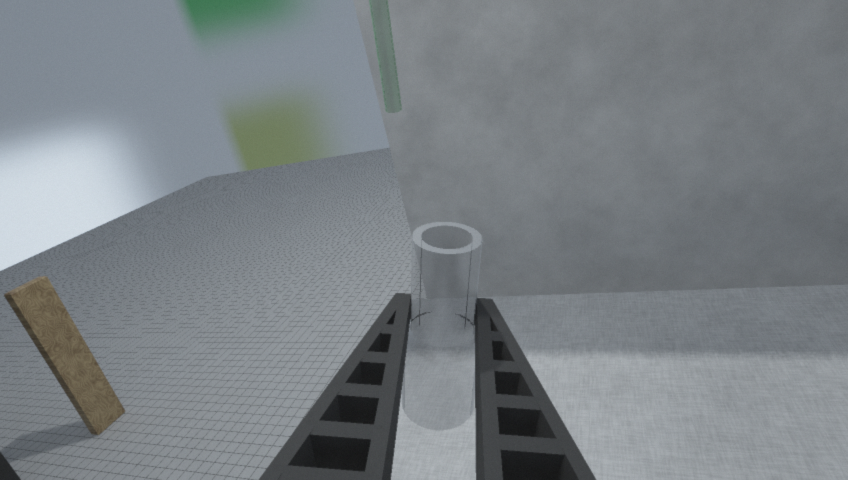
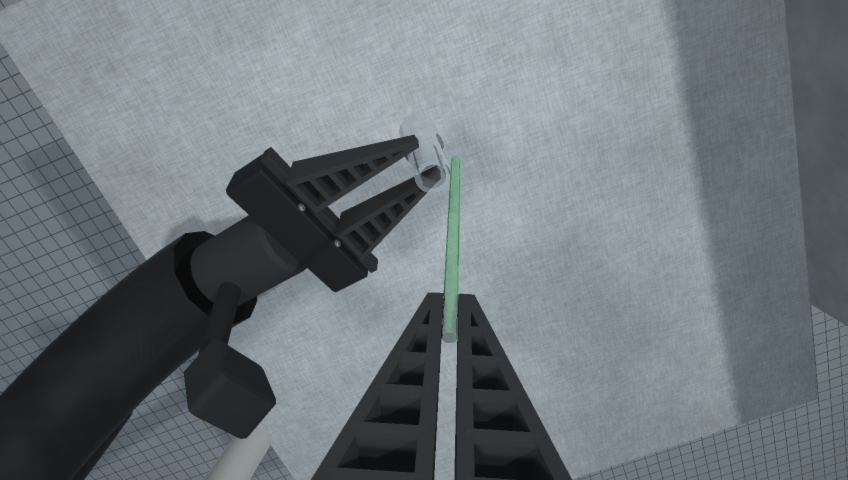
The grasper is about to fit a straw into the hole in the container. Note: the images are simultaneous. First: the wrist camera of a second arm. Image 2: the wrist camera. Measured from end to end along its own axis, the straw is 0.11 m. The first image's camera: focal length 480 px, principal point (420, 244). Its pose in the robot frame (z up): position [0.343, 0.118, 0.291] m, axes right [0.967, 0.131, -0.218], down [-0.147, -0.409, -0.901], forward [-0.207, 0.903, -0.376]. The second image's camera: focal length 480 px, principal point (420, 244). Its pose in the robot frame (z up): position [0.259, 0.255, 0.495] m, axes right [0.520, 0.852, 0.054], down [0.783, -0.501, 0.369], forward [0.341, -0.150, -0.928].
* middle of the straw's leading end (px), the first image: (393, 109)
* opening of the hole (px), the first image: (447, 236)
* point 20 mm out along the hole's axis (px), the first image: (450, 168)
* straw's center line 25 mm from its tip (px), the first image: (380, 14)
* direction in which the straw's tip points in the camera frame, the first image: [0.10, 0.79, 0.61]
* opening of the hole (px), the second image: (433, 176)
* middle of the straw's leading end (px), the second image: (455, 160)
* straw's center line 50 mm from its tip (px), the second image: (453, 219)
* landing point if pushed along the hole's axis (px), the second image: (444, 134)
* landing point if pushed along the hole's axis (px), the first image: (393, 208)
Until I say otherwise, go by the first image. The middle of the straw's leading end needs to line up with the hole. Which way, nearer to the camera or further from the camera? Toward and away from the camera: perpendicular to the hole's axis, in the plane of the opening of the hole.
nearer
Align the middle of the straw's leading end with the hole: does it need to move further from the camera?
no
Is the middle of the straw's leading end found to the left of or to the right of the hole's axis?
left
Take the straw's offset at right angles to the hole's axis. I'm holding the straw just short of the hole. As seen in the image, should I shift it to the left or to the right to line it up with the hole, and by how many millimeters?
To the right, 15.9 mm
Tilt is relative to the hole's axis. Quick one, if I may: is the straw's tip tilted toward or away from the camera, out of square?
Away
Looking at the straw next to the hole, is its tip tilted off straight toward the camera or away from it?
Its tip is tilted off away from the camera.
